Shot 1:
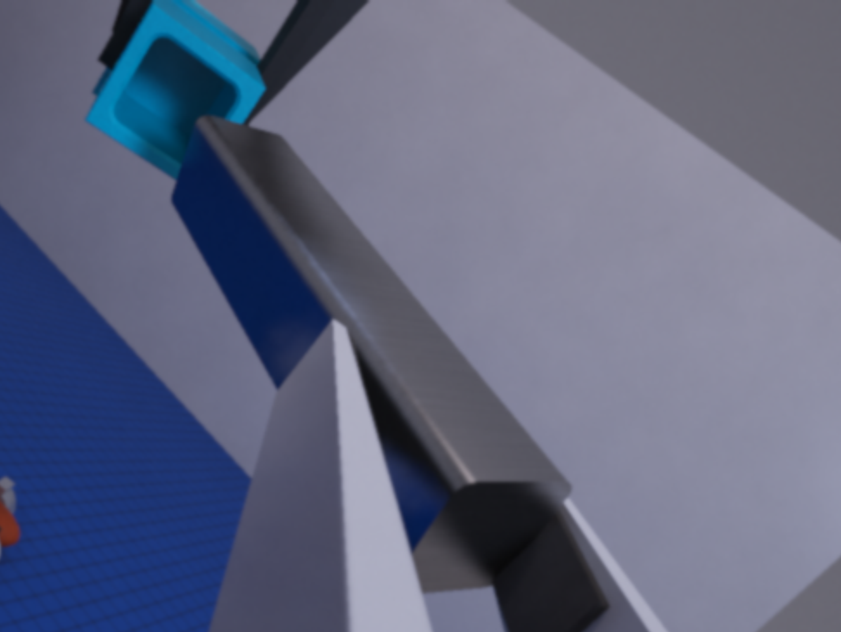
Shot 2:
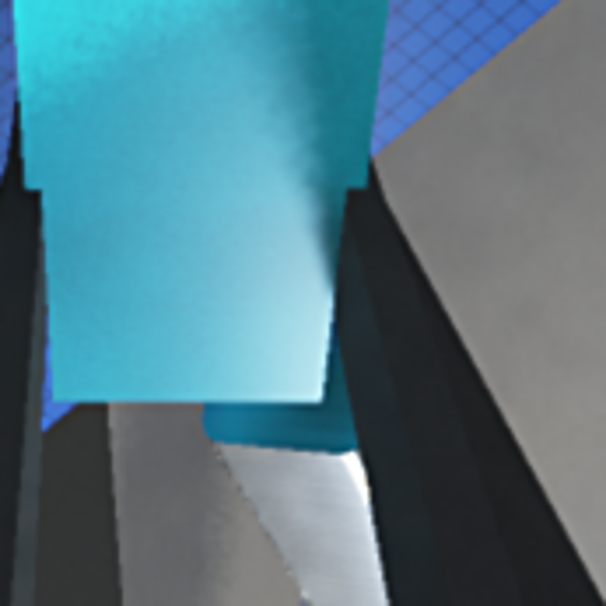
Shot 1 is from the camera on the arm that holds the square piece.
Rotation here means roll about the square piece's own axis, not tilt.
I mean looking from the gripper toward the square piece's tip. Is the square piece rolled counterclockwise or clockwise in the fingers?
Counterclockwise
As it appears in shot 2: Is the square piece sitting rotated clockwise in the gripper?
Yes
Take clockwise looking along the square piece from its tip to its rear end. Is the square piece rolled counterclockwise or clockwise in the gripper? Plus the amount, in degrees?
Clockwise, 15°
